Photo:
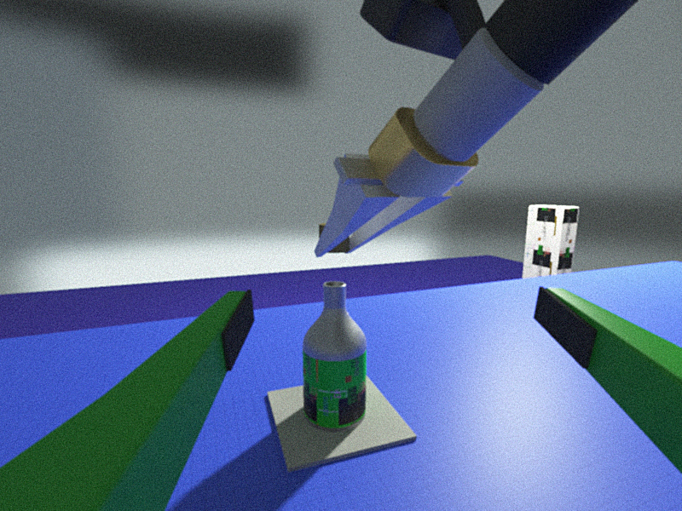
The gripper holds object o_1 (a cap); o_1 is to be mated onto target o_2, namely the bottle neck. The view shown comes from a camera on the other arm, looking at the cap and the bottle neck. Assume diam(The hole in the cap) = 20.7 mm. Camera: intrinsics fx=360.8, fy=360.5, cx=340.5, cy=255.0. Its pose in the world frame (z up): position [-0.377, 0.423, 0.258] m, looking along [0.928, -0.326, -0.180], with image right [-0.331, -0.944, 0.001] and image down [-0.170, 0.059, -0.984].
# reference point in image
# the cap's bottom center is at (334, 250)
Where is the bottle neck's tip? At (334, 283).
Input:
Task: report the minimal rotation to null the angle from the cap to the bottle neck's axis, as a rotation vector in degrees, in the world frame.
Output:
[0, 0, 0]
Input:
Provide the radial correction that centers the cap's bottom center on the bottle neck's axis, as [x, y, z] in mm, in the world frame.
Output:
[0.2, -0.1, 0.0]
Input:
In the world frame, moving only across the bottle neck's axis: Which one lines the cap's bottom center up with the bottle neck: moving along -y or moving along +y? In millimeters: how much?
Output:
0.1 mm -y
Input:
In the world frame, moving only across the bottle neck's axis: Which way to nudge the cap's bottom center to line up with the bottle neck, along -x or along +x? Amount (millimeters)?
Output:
Hard to tell from this view: probably between 6.0 mm -x and 4.0 mm +x. I'd look again from closer, or from another side.
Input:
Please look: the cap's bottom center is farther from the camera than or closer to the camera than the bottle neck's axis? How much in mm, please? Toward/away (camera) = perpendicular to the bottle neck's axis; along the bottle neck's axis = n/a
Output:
Can't tell exactly from this view: probably between 4.0 mm closer and 11.0 mm farther. A closer look or another angle would help.
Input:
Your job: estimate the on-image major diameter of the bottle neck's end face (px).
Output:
22
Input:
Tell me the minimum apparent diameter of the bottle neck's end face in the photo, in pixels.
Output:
6
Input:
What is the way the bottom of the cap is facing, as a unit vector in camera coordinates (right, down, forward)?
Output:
[0.00, 0.98, 0.18]
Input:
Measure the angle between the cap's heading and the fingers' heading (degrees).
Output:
52
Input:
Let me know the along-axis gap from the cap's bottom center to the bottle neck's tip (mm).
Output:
30.0
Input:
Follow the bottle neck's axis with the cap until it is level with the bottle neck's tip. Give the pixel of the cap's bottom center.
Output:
(334, 283)
